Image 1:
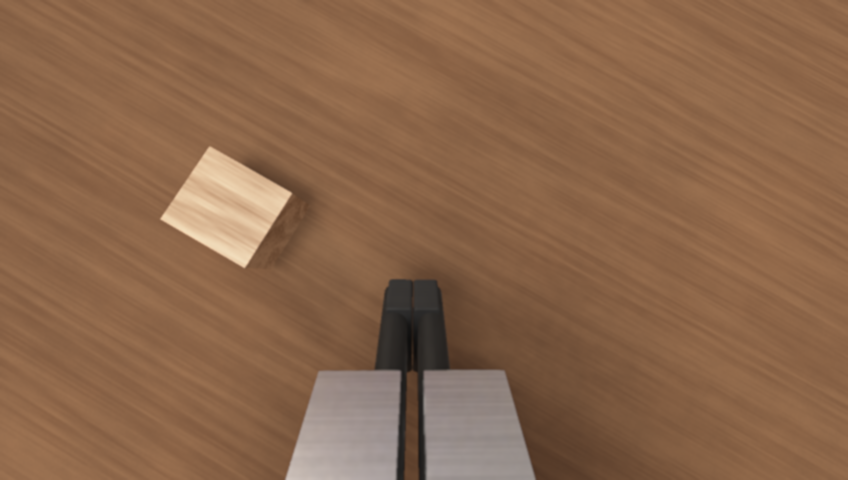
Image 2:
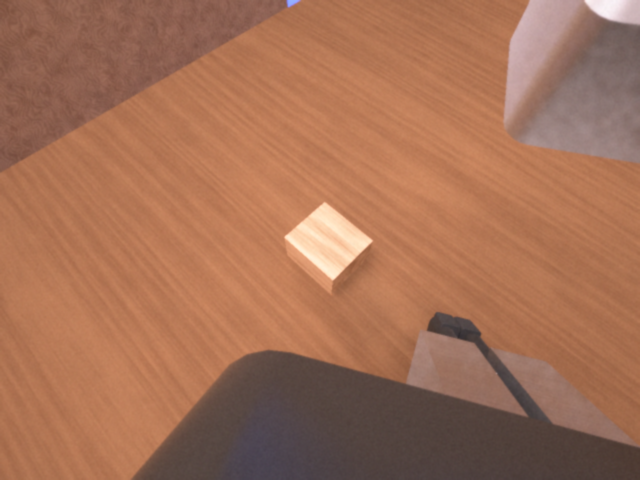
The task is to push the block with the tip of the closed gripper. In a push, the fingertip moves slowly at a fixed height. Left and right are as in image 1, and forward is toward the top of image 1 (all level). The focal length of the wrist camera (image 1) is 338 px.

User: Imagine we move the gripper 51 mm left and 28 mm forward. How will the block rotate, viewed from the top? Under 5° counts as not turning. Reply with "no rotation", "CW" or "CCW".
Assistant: no rotation

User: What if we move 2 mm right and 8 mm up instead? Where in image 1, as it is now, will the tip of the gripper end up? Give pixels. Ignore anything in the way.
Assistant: [417, 313]
